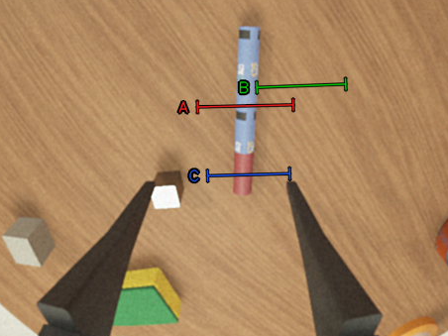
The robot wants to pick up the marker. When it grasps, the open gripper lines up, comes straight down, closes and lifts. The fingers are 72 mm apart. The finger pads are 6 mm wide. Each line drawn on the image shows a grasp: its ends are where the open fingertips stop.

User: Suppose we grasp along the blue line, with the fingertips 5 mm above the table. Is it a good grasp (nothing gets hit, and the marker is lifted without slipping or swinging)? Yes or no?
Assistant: Yes
